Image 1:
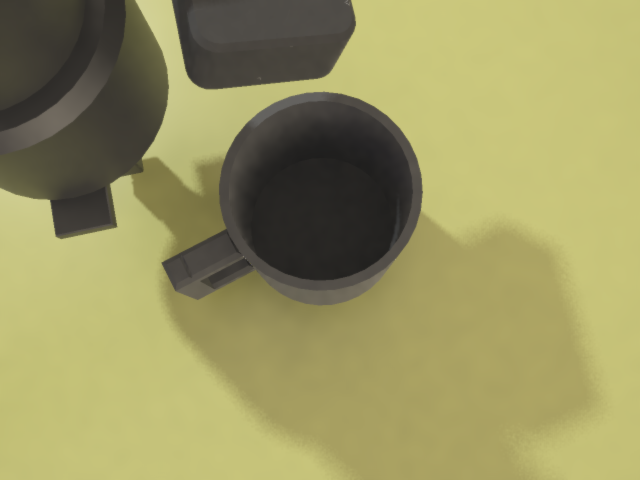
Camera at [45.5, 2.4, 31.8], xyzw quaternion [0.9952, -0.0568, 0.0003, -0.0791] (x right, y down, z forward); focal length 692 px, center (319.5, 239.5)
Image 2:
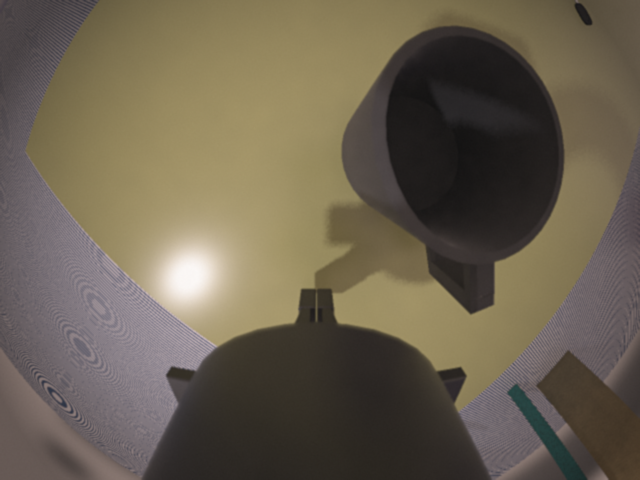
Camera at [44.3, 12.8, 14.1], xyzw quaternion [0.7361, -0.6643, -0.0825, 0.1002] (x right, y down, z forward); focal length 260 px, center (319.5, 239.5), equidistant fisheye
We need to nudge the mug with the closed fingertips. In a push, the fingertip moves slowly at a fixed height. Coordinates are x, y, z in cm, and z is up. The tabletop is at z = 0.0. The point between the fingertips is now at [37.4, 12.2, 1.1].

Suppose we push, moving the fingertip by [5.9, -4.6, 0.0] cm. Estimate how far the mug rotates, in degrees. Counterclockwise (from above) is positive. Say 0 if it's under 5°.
23

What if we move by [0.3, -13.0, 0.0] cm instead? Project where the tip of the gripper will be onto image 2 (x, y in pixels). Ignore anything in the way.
[501, 302]

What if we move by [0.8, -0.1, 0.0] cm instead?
[318, 286]

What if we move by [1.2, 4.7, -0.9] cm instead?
[239, 265]
